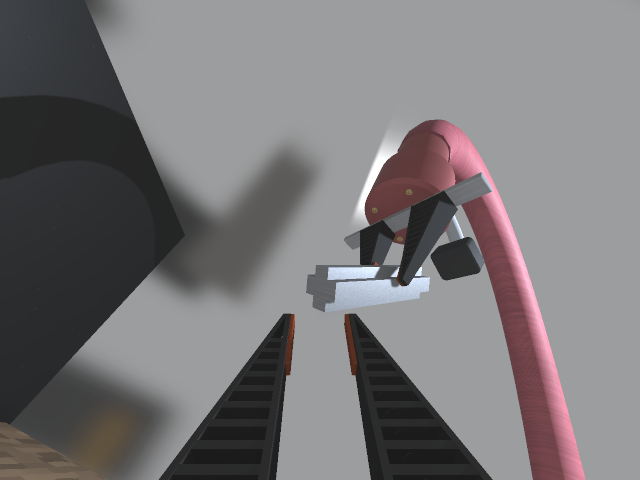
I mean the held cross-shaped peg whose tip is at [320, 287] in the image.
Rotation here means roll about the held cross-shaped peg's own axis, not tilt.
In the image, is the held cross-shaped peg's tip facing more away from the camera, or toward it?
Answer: toward

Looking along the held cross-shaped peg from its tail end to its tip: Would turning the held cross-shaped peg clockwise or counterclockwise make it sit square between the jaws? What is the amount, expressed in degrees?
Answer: 23 degrees clockwise

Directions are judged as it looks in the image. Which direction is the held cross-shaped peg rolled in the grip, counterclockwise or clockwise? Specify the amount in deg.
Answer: 23 degrees clockwise

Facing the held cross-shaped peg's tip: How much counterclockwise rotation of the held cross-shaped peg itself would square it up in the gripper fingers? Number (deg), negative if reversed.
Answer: 23

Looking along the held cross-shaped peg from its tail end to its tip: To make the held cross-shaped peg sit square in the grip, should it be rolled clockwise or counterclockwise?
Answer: clockwise
